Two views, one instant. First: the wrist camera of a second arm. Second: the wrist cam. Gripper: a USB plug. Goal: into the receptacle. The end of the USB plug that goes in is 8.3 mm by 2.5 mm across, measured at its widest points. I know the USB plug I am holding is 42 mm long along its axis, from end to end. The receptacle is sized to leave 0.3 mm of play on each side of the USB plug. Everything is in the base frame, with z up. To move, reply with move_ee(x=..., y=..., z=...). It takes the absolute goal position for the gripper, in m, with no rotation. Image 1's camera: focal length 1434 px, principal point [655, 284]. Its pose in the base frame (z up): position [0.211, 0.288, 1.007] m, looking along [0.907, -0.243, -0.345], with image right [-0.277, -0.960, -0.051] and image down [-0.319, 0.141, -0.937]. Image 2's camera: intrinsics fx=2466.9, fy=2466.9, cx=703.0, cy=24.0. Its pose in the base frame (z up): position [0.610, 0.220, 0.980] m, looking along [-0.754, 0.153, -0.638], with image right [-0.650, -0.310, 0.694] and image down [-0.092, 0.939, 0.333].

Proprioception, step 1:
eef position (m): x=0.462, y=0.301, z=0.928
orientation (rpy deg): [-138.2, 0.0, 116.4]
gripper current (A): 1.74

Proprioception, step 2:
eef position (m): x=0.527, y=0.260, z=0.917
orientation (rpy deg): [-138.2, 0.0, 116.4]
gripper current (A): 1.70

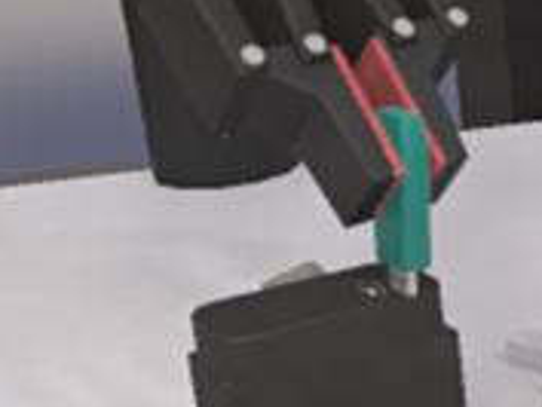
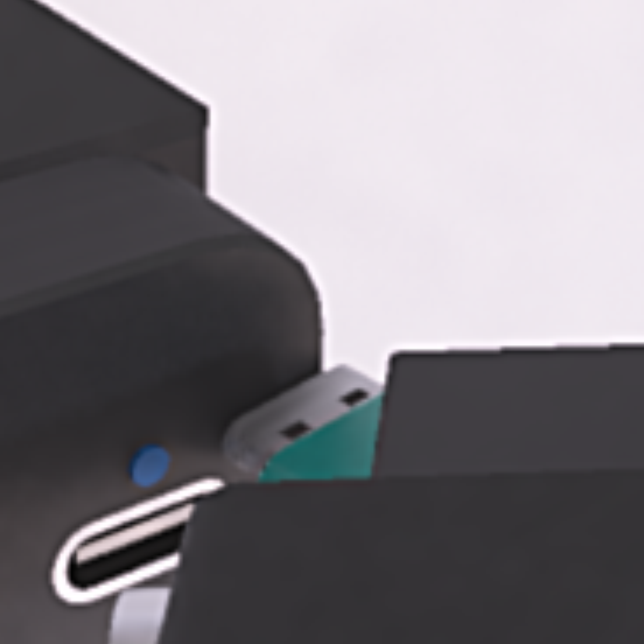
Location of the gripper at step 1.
x=0.462, y=0.301, z=0.928
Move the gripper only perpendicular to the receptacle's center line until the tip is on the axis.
move_ee(x=0.533, y=0.267, z=0.917)
